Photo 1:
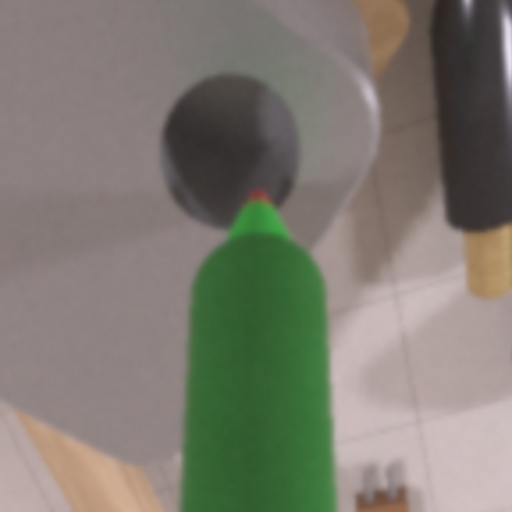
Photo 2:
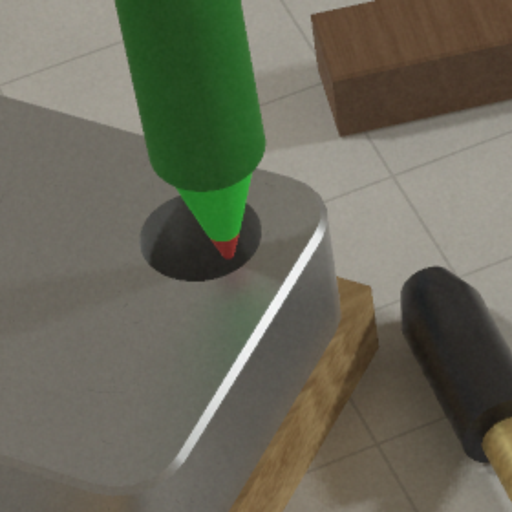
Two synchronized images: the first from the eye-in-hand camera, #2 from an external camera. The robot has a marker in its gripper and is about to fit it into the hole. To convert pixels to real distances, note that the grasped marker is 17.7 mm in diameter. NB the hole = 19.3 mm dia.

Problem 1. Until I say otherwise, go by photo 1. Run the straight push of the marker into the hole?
Not yet. Shift the marker 3.8 mm to the left and 5.1 mm nearer to the camera. Then push it straight in.
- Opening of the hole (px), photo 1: (230, 156)
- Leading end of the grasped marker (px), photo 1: (258, 196)
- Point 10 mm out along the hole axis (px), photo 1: (230, 193)
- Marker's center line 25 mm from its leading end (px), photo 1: (258, 303)
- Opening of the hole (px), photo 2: (200, 235)
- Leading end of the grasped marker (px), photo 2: (228, 254)
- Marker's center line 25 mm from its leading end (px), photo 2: (207, 147)
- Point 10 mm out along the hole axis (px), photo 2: (192, 191)
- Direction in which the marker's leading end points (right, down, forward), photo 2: [0.04, 0.59, 0.81]
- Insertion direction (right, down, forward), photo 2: [0.04, 0.62, 0.79]
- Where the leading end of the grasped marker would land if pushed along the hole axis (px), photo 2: (228, 255)
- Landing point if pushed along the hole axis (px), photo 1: (258, 195)
